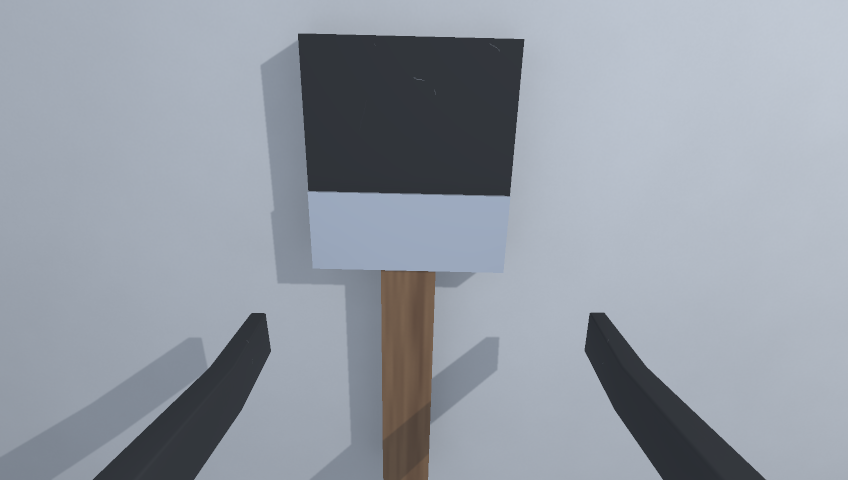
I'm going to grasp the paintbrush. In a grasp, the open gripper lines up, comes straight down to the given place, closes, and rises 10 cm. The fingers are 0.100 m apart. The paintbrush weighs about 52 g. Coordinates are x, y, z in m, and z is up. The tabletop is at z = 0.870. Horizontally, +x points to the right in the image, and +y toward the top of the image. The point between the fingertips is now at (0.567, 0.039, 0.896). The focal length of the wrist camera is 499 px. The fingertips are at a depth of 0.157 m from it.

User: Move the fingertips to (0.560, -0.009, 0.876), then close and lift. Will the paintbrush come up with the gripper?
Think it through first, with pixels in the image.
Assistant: Open fingertips: (278, 410) and (537, 410)
Their height above the table: 0.006 m
Way in: clear.
The fingers overlap it by 0.006 m from their tips.
Width at the pads: 0.017 m
Once gripped, the pads press on it head-on.
Weight: about 52 g
Center of mass: (409, 242), 0.070 m horizontally from the middle of where it's gripped
The pads can hold that.
Answer: Yes

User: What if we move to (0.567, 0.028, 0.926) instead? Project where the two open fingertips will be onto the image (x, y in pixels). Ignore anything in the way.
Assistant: (240, 431) and (615, 431)
